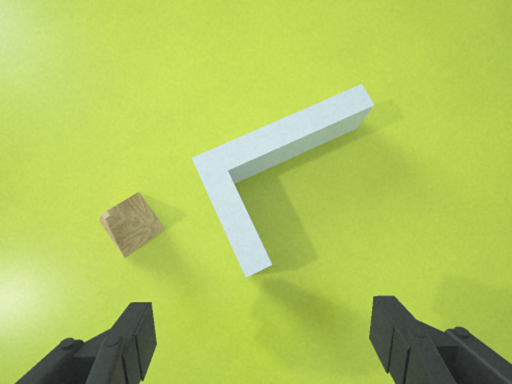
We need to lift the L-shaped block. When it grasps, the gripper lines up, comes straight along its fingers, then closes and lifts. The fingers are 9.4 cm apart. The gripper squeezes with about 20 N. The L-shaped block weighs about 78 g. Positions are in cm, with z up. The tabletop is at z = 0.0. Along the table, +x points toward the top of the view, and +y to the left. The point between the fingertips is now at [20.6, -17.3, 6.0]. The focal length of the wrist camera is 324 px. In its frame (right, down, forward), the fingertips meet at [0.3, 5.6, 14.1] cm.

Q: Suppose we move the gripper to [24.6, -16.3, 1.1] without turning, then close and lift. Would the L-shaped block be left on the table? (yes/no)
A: no

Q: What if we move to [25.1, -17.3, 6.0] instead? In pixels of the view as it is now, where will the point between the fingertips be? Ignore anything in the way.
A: [262, 218]
